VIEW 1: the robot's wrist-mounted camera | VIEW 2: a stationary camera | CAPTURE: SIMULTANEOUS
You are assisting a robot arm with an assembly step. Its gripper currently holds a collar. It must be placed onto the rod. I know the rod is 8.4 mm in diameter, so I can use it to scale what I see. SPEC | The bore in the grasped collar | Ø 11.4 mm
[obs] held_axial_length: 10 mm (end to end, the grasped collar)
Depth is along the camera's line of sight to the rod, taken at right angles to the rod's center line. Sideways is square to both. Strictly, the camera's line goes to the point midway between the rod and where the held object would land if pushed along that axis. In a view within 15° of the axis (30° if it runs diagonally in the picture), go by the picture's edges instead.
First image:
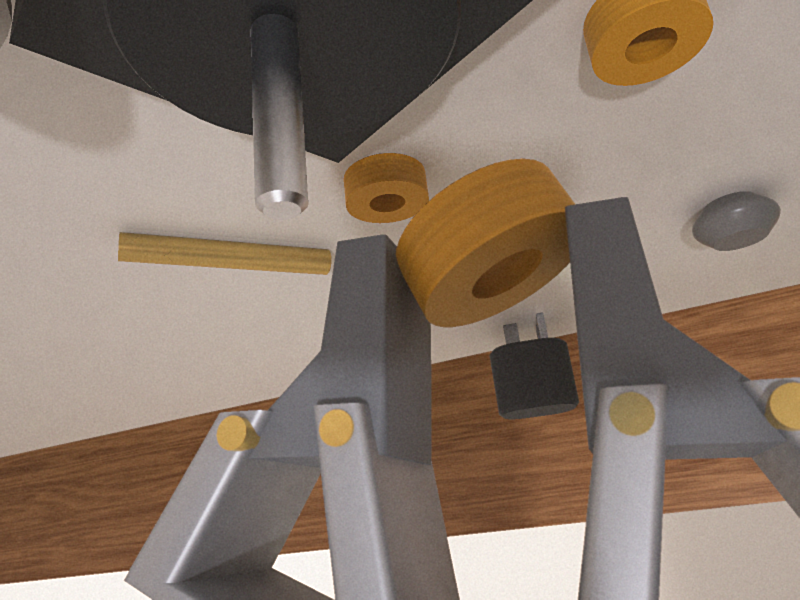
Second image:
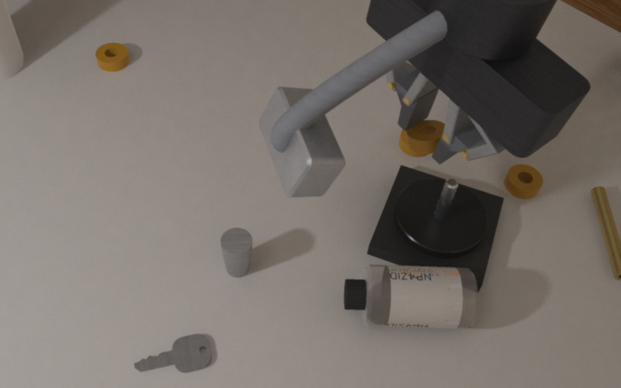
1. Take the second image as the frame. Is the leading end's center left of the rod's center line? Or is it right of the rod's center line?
left
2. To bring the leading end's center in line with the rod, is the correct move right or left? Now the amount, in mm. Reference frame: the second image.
right, 22.3 mm
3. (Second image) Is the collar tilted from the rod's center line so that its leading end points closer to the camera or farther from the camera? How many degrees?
closer, 11 degrees
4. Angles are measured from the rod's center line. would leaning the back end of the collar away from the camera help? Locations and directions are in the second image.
no
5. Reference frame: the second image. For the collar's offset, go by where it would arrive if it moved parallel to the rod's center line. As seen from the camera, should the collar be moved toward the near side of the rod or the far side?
near
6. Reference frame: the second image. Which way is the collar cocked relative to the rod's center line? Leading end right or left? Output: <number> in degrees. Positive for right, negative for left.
17
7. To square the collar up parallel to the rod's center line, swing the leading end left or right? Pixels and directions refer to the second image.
left
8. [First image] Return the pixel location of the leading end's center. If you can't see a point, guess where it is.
(474, 222)
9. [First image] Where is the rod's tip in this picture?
(282, 210)
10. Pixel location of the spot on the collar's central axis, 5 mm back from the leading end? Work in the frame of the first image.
(490, 248)
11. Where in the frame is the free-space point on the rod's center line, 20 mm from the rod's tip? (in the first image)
(287, 330)
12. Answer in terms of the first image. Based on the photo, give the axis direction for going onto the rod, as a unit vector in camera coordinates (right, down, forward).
[-0.10, -0.93, 0.35]
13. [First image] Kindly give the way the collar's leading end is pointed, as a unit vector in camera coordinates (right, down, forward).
[-0.43, -0.80, 0.42]
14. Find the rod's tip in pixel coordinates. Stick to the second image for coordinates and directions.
(452, 182)
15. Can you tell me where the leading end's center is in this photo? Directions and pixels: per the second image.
(427, 143)
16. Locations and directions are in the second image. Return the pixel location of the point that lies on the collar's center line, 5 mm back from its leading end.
(427, 136)
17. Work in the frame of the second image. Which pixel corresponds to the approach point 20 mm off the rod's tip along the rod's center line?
(459, 161)
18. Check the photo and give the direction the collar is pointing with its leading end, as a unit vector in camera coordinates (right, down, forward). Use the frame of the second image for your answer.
[0.16, 0.80, 0.57]
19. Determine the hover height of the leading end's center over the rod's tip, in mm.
7.7 mm
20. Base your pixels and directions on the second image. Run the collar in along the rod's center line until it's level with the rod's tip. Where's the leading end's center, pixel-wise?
(425, 151)
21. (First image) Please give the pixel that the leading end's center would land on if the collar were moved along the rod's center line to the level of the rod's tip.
(466, 178)
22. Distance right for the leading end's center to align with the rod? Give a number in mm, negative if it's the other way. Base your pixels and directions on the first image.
-29.1
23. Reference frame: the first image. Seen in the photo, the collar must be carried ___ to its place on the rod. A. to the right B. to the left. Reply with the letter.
B
